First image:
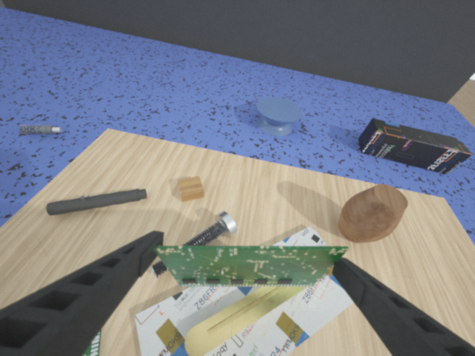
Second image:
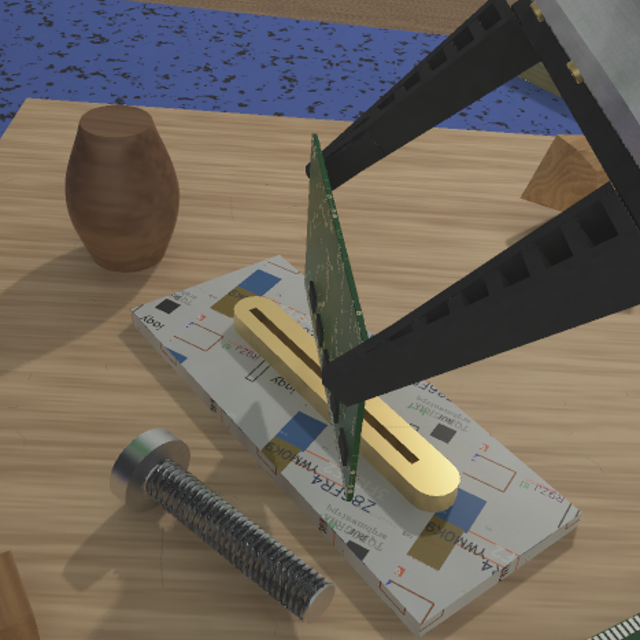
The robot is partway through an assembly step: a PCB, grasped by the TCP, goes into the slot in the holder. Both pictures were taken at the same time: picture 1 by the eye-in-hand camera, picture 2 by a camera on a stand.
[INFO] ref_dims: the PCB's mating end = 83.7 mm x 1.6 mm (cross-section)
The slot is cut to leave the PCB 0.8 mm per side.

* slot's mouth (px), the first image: (266, 296)
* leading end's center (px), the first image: (246, 285)
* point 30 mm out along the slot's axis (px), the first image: (277, 285)
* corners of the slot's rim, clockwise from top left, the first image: (207, 329), (310, 266), (313, 270), (209, 335)
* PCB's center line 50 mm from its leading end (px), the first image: (250, 254)
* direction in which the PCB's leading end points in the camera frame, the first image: [0.00, 0.67, 0.74]
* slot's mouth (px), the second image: (327, 379)
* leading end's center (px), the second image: (325, 381)
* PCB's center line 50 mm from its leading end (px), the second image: (336, 251)
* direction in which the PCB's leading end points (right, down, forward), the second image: [-0.10, 0.72, 0.69]
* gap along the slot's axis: 14 mm
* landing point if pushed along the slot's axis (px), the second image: (323, 414)
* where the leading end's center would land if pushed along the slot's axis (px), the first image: (243, 290)
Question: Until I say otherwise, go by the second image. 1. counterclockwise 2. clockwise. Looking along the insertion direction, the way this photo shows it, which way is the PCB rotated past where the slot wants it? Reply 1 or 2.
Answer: 2
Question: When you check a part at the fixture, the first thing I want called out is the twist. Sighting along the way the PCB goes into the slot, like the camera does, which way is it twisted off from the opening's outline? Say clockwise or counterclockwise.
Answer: clockwise
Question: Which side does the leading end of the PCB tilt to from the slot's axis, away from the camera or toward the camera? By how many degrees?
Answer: away, 6 degrees
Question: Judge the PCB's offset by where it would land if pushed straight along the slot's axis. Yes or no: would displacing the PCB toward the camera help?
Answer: No
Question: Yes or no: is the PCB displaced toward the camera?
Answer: Yes
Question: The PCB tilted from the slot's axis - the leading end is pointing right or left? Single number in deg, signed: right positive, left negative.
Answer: 0
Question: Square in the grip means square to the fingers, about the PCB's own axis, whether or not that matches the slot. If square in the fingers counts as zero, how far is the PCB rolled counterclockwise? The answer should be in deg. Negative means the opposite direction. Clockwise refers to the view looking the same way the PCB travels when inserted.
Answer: 6
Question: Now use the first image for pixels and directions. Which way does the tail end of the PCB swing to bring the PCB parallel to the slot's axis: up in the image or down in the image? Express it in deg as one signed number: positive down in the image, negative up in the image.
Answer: 1
